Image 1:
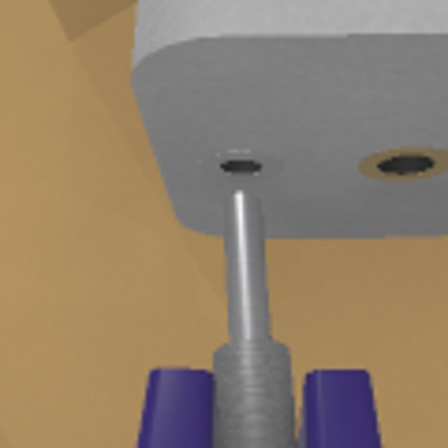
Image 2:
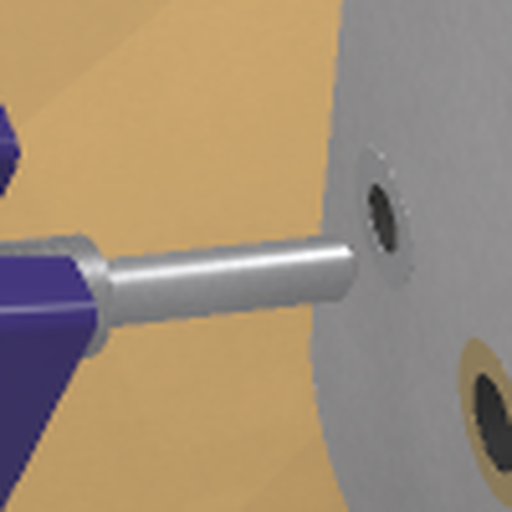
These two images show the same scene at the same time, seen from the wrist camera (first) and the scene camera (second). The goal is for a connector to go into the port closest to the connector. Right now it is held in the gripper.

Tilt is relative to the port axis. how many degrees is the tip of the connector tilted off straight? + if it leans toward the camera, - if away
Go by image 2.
-15.3°

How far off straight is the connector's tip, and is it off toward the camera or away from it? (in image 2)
15.3°, away from the camera

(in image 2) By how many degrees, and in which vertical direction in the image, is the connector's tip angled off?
7.2° down

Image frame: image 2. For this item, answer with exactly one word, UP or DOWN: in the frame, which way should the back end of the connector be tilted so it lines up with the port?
DOWN

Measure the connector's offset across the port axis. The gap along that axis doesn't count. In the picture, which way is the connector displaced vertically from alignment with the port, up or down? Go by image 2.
Down

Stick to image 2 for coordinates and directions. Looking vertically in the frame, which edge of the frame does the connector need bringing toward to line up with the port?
The top edge

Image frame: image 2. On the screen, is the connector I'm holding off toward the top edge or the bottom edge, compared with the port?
bottom

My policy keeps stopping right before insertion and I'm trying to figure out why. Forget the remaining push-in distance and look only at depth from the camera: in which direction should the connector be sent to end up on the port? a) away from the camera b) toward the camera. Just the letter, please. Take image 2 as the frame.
b

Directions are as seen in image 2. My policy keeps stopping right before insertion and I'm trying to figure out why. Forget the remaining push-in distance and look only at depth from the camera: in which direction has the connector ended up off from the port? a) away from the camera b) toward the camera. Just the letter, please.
a
